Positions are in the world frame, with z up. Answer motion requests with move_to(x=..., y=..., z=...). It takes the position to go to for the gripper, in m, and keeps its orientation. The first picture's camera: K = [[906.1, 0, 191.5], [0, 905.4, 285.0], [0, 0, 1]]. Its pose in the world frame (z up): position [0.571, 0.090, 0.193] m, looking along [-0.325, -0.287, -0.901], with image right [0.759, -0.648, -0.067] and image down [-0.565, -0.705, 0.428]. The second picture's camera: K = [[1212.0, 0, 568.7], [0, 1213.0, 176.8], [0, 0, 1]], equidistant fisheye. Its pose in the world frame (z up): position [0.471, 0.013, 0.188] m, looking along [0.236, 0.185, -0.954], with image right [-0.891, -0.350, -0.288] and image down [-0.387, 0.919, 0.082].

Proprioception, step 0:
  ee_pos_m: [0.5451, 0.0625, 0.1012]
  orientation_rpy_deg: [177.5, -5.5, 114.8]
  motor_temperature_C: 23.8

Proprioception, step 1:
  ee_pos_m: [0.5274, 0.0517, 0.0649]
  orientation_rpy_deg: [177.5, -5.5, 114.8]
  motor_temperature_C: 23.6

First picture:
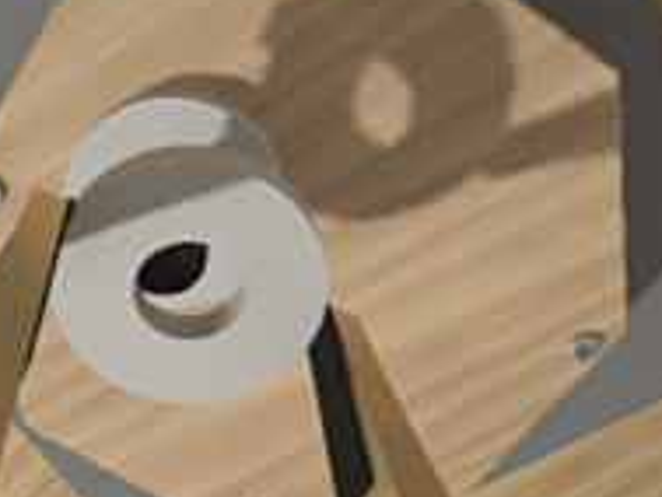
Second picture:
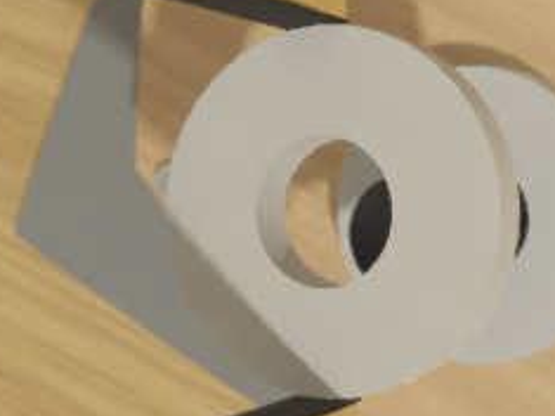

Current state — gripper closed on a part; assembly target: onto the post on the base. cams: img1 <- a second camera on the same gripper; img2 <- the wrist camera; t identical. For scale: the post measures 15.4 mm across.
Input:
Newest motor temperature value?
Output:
23.6 C
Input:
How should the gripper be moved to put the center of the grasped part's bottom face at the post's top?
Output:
move_to(x=0.5227, y=0.0542, z=0.0568)
